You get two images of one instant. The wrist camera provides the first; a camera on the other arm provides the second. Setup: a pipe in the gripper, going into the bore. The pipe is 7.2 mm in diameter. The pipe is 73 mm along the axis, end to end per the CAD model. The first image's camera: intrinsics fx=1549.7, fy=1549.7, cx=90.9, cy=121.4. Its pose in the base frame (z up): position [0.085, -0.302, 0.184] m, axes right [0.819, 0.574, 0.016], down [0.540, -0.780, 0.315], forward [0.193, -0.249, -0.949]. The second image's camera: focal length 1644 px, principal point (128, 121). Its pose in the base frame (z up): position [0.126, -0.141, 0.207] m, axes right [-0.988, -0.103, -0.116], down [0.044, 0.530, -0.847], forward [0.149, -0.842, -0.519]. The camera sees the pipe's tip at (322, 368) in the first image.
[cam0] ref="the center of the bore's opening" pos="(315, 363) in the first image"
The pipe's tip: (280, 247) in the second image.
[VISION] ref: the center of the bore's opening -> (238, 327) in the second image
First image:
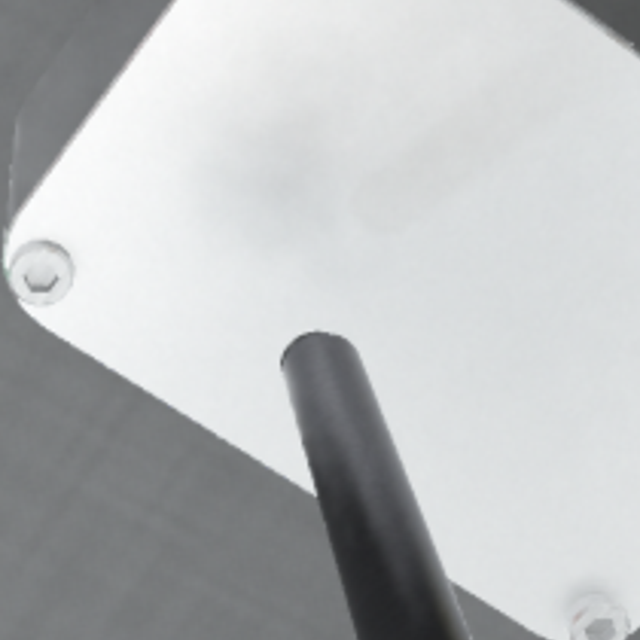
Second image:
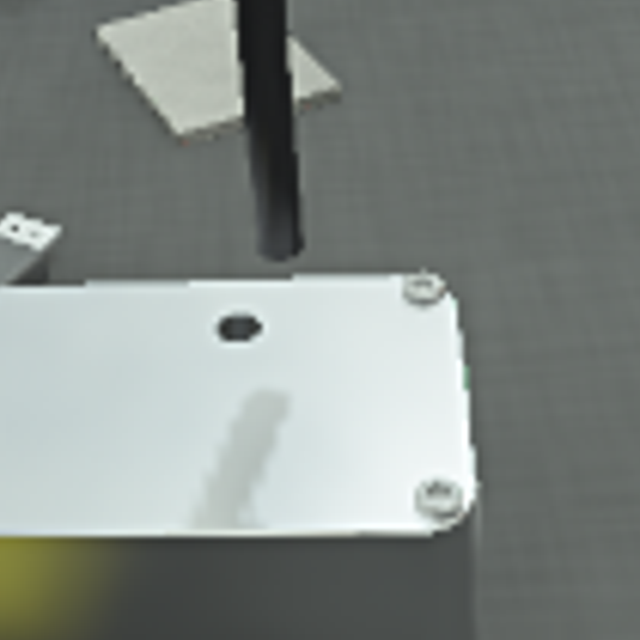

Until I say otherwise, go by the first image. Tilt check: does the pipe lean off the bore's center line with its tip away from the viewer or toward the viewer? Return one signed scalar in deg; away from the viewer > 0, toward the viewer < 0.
0.0
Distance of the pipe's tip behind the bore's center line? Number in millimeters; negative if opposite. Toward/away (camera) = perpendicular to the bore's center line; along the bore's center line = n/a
-10.5
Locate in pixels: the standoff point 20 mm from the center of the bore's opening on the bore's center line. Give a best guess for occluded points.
(348, 463)
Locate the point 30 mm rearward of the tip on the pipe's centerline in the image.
(388, 563)
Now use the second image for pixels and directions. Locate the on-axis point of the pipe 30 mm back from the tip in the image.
(265, 75)
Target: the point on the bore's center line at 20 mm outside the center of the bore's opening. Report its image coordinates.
(228, 227)
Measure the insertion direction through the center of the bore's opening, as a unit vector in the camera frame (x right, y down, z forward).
[0.12, 0.85, 0.52]
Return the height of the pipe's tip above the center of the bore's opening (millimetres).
20.7 mm
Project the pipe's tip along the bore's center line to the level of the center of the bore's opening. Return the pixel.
(289, 352)
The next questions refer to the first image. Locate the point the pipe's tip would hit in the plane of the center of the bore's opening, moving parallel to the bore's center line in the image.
(290, 275)
